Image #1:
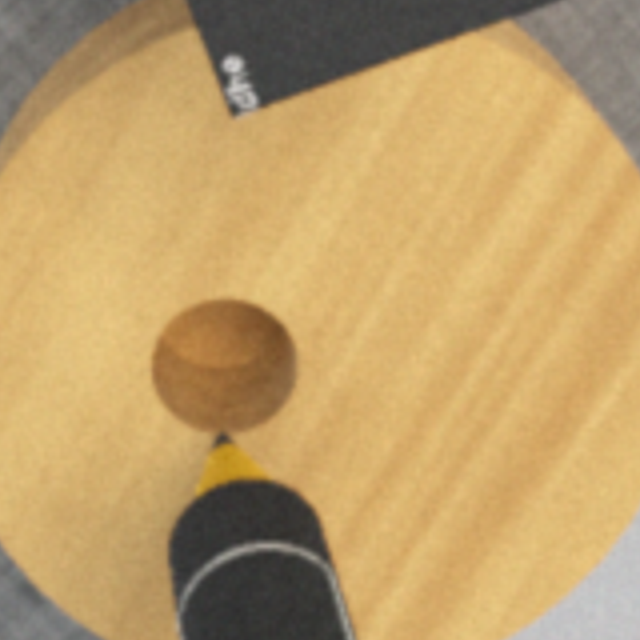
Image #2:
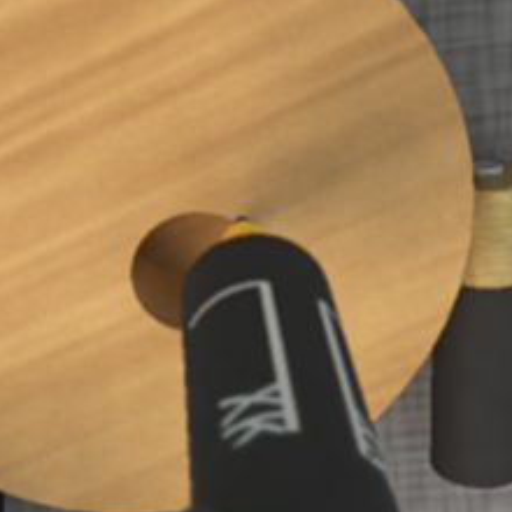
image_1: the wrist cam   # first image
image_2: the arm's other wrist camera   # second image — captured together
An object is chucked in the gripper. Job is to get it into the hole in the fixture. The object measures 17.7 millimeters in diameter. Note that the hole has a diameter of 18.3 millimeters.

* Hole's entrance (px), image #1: [225, 367]
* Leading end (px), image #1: [222, 439]
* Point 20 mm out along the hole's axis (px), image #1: [229, 436]
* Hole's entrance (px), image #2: [196, 273]
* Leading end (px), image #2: [241, 222]
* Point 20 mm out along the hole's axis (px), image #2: [210, 336]
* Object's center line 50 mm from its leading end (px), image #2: [268, 378]
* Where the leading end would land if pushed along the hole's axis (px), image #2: [241, 221]
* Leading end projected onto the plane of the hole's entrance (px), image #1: [222, 438]
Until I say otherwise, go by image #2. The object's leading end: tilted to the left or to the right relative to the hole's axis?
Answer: Right
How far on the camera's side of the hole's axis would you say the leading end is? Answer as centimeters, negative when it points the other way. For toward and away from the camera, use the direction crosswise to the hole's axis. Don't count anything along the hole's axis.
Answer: 0.6
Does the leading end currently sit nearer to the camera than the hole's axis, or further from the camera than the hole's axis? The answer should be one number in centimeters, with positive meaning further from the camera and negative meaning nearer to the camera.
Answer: -0.6
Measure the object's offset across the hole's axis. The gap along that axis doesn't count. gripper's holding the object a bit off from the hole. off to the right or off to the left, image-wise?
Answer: to the right
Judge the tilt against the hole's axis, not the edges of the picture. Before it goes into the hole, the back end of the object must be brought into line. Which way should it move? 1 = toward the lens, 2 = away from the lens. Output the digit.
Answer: 2
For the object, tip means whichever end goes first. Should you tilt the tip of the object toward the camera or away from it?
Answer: toward
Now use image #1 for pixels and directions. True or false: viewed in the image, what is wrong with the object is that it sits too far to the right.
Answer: False
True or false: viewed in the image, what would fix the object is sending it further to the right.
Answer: True
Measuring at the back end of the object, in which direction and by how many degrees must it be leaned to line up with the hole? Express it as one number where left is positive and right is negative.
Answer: +4°
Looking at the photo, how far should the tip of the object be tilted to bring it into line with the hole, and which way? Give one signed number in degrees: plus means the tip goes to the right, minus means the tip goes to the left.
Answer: 4°
